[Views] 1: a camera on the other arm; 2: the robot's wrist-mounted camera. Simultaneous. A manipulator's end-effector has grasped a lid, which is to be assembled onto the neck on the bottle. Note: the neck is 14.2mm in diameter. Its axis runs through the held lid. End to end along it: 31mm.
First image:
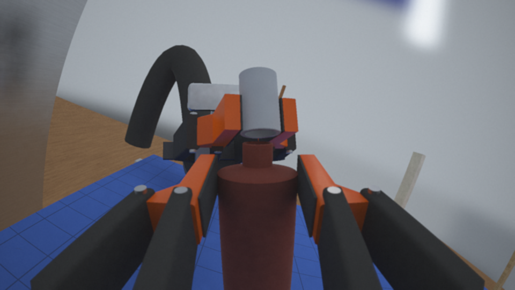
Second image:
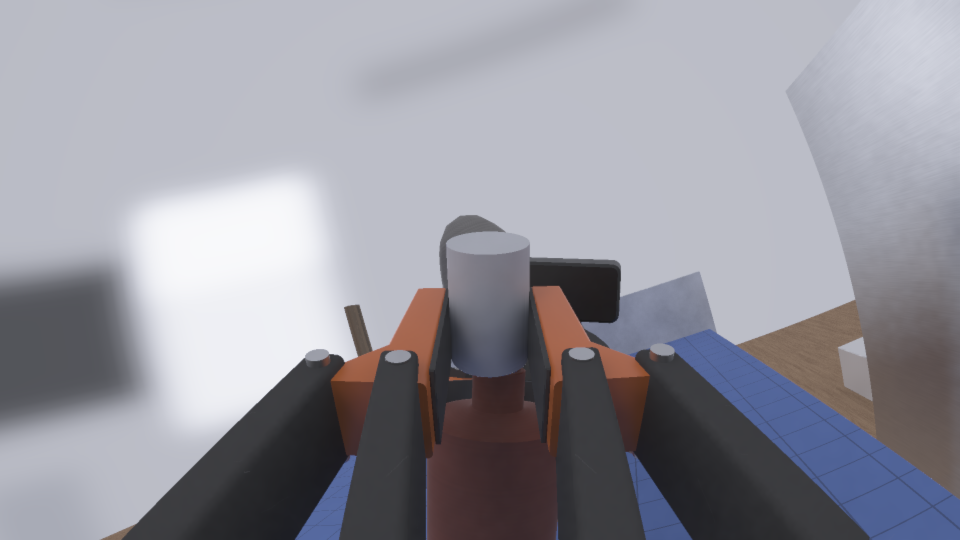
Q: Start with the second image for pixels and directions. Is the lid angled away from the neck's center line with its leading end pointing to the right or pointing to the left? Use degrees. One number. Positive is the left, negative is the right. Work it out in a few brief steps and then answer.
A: Leading end at (489, 357)
30 mm back along its center line: (488, 246)
If it were straight, that would be at (493, 242)
The difference has a component of 5.0 px to the left
At about 4.06 px/mm, that's 5.0 / 4.06 = 1.2 mm
Its rear end leans asin(1.2 / 30) = 2° that way, so its leading end points to the right
Final answer: -2
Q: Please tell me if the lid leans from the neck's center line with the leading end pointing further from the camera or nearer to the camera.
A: further
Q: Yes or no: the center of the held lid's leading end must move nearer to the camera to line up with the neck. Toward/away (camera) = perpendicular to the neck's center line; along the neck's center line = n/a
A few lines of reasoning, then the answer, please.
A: The second image: leading end at (489, 357), neck at (499, 368)
The first image: leading end at (260, 133), neck at (257, 142)
Let g be the gap along the axis, d the offset away from the second image's camera, and s the offset to the right in the second image
s ≈ -2.6 mm
In the second image it looks 2.8 mm out along the axis: 0.98 g + 0.21 d = 2.8
In the first image it looks 4.4 mm out along the axis: 0.99 g - 0.13 d - 0.03 s = 4.4
Solving: g = 3.8 mm, d = -4.4 mm
Final answer: no
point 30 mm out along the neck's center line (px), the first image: (257, 78)
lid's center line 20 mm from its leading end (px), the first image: (258, 95)
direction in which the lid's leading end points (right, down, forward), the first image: [0.04, 0.98, -0.19]
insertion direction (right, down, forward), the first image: [0.00, 0.99, 0.14]
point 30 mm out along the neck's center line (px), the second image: (503, 257)
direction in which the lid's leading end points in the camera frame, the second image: [0.02, 0.94, 0.33]
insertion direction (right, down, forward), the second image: [-0.03, 1.00, 0.01]
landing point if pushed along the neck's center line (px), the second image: (489, 371)
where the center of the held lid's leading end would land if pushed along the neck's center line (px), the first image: (260, 141)
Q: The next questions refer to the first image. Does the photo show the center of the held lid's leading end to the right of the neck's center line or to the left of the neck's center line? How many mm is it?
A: 1.4 mm right
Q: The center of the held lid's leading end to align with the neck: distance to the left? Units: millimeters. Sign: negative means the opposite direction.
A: 1.4
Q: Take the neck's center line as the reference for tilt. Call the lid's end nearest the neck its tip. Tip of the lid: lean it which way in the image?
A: Left
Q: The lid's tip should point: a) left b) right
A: a
